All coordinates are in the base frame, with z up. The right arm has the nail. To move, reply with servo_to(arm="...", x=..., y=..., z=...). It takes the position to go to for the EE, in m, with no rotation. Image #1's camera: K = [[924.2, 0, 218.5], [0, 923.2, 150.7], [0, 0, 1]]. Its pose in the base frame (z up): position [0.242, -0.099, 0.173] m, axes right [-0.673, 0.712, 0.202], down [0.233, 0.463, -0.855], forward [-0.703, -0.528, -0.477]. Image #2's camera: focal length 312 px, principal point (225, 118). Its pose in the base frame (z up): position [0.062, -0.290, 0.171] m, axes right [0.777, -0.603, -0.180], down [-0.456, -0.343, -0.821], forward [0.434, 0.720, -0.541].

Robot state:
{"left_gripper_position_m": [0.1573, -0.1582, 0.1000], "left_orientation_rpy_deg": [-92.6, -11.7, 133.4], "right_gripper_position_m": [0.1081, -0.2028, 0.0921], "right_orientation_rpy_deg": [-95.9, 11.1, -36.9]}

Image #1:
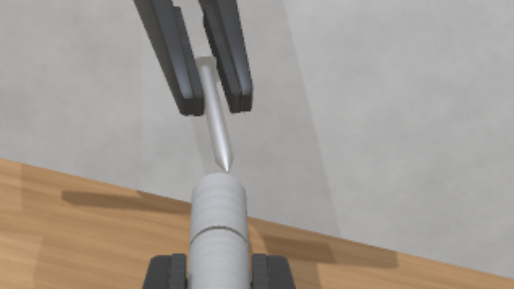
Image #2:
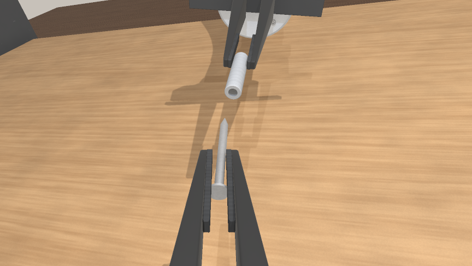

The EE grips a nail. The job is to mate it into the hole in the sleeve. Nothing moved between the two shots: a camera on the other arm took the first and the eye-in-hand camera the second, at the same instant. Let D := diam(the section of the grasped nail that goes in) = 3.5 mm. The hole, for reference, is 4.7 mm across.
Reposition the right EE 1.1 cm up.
servo_to(arm="right", x=0.1081, y=-0.2028, z=0.1031)
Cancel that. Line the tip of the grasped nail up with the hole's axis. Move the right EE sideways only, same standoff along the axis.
servo_to(arm="right", x=0.1096, y=-0.2046, z=0.0960)
